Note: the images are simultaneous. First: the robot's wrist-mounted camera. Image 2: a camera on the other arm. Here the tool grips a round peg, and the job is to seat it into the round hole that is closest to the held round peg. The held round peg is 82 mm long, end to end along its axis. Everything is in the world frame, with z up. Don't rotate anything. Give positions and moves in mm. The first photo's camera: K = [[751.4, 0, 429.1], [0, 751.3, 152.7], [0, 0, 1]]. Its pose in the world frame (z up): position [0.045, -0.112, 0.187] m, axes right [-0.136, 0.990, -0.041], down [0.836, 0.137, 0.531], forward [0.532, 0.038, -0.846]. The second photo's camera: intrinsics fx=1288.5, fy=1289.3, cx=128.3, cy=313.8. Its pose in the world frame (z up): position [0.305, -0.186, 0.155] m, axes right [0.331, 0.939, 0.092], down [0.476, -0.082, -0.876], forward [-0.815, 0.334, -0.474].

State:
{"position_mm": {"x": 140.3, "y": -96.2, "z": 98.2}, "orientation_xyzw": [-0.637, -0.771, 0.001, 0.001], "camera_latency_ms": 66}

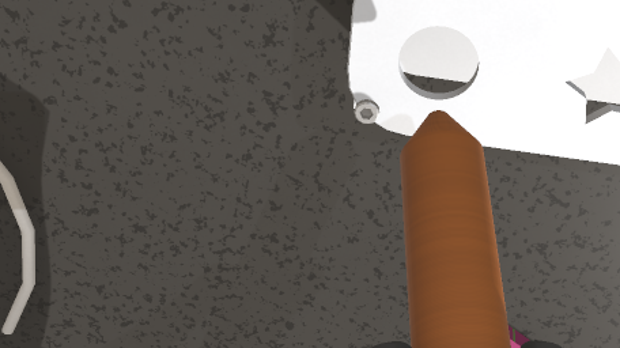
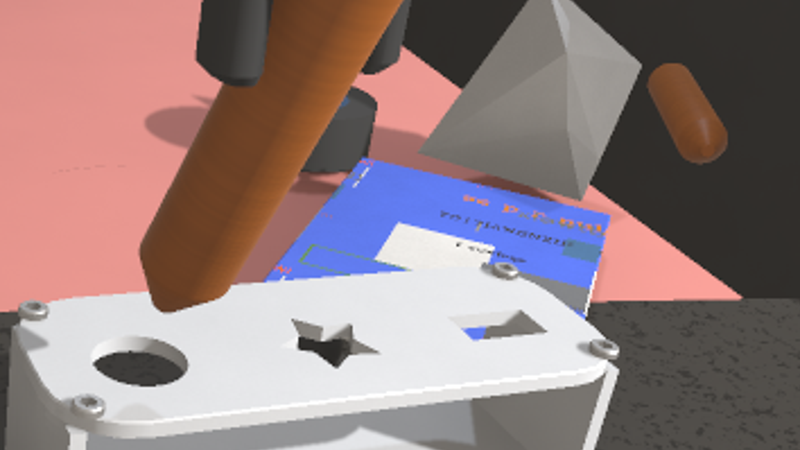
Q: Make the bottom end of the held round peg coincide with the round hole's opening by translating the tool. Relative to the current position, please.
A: {"x": -5.2, "y": -1.1, "z": -14.4}
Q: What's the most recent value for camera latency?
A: 66 ms
